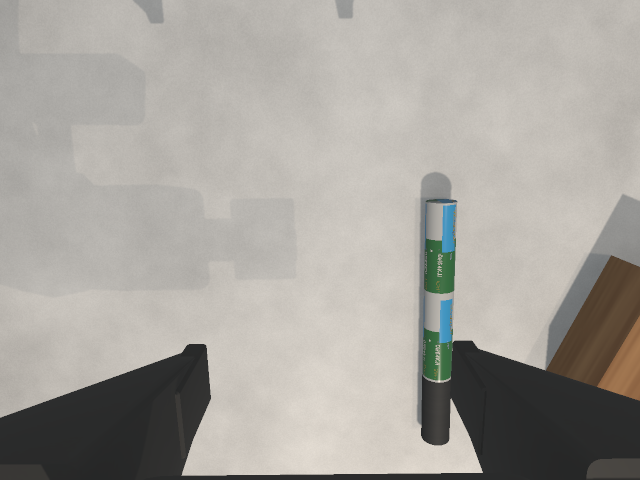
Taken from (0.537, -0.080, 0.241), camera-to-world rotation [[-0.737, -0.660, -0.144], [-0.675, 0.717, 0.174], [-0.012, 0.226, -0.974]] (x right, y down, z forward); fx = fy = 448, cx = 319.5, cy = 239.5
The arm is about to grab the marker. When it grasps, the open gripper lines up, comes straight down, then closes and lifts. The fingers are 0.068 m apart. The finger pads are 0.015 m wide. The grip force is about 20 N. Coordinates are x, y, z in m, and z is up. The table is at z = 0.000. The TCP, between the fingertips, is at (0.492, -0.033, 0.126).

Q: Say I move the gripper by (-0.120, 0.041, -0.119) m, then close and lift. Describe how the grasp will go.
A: It's held firmly, and lifts cleanly.
